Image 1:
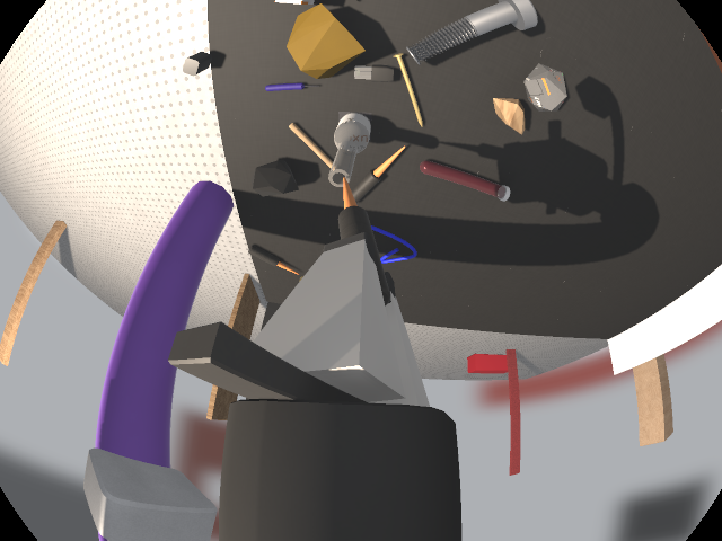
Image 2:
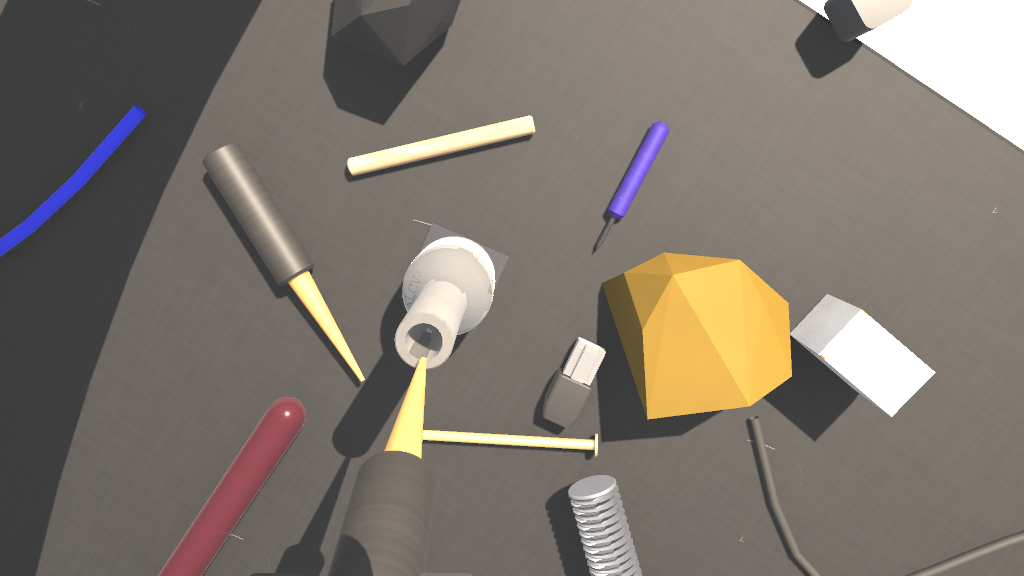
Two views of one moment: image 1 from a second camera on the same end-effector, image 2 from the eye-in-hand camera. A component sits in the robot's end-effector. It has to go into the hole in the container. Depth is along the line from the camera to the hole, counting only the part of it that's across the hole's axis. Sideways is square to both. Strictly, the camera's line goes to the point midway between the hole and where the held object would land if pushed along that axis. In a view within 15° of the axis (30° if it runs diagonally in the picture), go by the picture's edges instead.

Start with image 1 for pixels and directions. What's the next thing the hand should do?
Tilt the component's tail end 11 degrees to the left and 9 degrees away from the viewer, pivoting on its tip. Move the component 3.5 mm to the left and 2.8 mm away from the viewer. Then slide it straight in.
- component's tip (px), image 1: (344, 178)
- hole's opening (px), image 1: (339, 178)
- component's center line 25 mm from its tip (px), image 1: (348, 195)
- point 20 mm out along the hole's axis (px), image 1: (334, 194)
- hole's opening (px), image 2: (423, 341)
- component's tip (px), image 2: (423, 360)
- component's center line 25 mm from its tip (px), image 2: (411, 413)
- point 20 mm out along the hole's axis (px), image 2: (414, 361)
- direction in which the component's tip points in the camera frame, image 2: [0.00, -0.41, 0.91]
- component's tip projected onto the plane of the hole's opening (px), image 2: (424, 357)
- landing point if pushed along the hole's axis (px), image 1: (344, 176)
